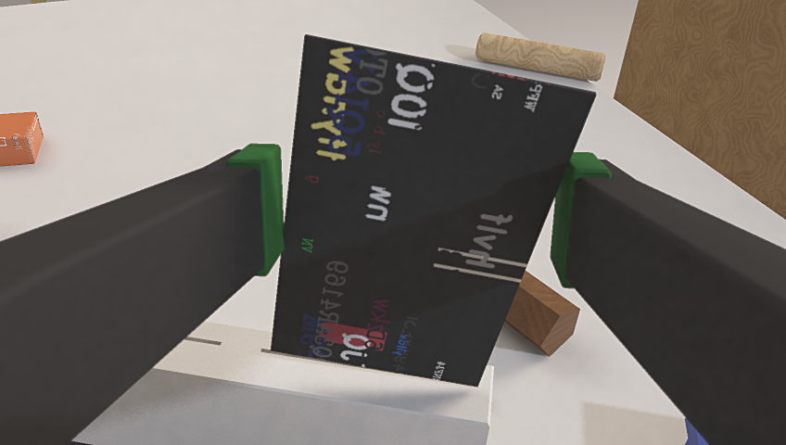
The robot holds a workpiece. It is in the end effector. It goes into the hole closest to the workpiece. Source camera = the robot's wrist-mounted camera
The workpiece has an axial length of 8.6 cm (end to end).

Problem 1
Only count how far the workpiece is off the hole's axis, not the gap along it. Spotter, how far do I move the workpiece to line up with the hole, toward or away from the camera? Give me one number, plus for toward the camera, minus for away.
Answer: -5.0 mm
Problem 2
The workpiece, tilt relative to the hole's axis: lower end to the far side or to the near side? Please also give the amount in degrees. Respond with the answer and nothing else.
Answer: Far side, 2 degrees
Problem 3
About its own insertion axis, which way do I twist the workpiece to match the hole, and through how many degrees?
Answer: Clockwise, through 6 degrees.
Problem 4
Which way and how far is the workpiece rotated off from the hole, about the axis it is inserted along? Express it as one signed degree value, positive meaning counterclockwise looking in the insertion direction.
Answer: +6°
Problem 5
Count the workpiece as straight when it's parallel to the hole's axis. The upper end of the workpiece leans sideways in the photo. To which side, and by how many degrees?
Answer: Right, 8°
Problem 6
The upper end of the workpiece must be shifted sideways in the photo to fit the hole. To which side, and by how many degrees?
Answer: Left, 8°
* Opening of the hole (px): (359, 365)
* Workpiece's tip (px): (374, 368)
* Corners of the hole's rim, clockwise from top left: (265, 348), (457, 379), (457, 383), (263, 352)
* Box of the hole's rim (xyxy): [263, 348, 457, 383]
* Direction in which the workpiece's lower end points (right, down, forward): [-0.17, 0.76, 0.62]
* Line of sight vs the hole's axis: 41 degrees
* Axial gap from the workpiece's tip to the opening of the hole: 4.7 mm
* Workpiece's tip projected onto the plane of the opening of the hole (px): (374, 380)
